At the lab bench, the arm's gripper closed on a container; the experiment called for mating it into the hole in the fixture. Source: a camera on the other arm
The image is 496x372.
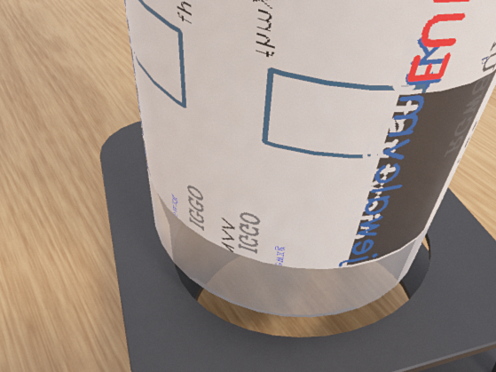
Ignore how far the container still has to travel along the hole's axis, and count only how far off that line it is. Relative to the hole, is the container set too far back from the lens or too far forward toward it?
Too far back from the lens, 1 mm.

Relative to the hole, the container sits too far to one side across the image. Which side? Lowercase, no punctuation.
left

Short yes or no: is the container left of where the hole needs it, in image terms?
Yes

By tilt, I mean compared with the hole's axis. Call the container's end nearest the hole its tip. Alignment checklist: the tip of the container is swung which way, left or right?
left

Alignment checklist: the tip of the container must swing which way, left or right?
right

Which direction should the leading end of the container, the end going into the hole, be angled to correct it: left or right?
right

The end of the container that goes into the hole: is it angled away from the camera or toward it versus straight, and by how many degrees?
Away from the camera, 6°
